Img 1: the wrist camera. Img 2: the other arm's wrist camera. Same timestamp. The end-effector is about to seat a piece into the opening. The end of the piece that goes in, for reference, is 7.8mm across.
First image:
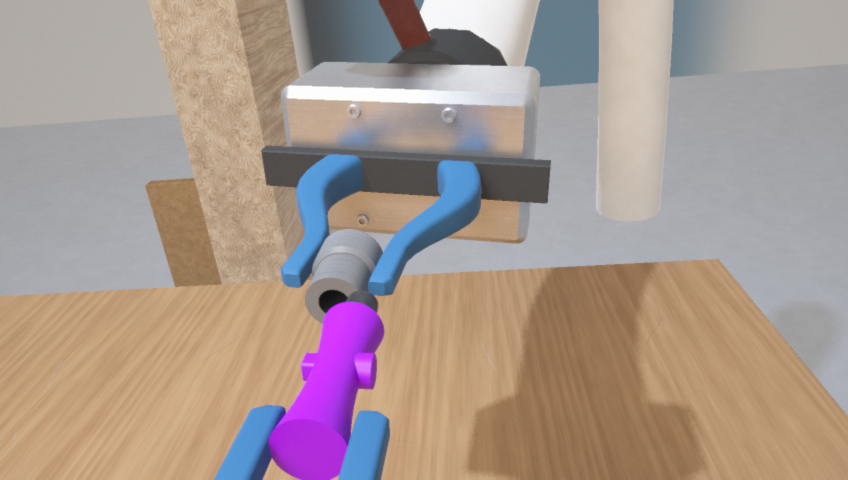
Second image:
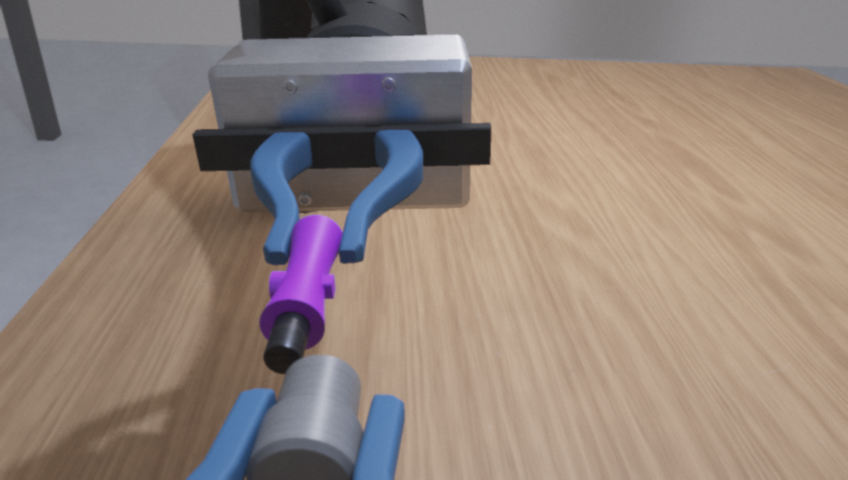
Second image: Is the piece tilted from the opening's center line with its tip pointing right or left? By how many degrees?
1 degree right
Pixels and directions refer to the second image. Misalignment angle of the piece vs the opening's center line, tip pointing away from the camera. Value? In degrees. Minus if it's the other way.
3
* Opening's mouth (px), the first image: (334, 303)
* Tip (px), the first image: (362, 303)
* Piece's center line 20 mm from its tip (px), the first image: (344, 352)
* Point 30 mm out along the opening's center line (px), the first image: (301, 385)
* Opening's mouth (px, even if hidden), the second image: (322, 386)
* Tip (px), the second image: (282, 360)
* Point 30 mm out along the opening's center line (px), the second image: (340, 302)
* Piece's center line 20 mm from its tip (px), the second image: (299, 300)
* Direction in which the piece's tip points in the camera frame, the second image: [0.01, 0.50, -0.87]
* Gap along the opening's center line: 4.3 mm
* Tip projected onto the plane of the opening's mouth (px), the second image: (278, 374)
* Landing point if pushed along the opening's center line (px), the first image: (366, 293)
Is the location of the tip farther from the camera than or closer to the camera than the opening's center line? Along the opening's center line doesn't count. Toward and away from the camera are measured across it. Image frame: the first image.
Closer
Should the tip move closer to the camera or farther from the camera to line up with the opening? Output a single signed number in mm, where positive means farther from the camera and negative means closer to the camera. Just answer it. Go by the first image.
5.9
